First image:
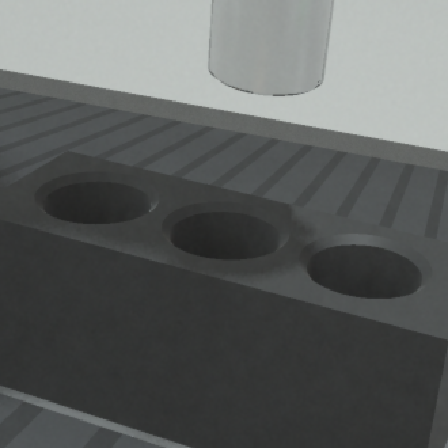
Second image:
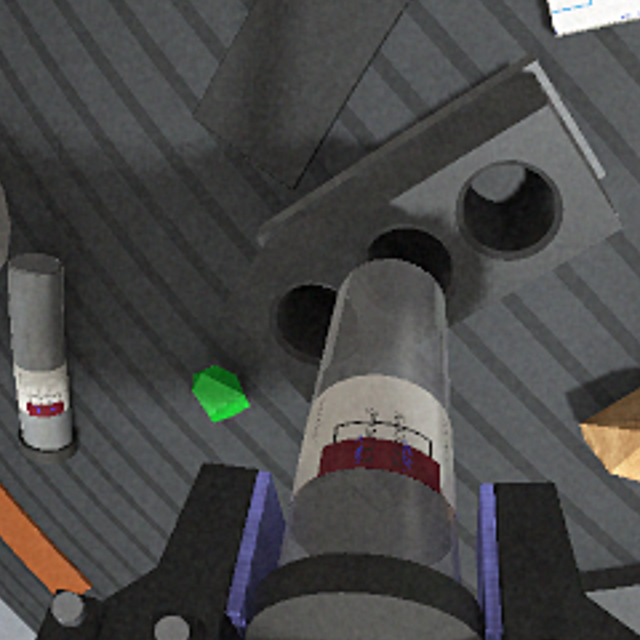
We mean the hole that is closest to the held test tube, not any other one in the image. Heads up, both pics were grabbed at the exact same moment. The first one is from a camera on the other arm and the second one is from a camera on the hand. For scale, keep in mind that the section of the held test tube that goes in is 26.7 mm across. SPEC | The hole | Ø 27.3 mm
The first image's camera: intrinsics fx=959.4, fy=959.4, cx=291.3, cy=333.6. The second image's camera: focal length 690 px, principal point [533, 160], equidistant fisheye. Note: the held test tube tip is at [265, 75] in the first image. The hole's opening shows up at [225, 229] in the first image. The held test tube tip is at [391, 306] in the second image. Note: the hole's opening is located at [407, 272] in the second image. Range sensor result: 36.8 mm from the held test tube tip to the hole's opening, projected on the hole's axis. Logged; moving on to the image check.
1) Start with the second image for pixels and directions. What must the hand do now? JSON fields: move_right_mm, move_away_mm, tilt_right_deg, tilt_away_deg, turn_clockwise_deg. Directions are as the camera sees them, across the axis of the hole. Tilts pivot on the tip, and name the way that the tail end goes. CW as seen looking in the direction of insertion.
{"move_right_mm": 2.4, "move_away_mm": 9.0, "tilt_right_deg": -3, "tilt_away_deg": 1, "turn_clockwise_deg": 0}
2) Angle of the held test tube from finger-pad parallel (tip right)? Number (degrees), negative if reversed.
-2
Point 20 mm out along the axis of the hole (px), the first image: [229, 152]
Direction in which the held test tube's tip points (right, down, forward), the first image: [-0.11, 0.81, 0.58]
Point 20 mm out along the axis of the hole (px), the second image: [401, 305]
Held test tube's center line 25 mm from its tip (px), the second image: [385, 363]
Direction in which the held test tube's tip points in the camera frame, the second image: [-0.13, -0.30, 0.94]
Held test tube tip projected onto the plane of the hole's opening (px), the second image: [405, 244]
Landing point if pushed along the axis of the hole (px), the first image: [256, 220]
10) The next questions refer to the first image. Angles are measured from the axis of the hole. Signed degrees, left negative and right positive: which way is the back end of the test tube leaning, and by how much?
+2°
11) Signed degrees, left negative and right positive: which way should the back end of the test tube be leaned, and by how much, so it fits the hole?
-2°
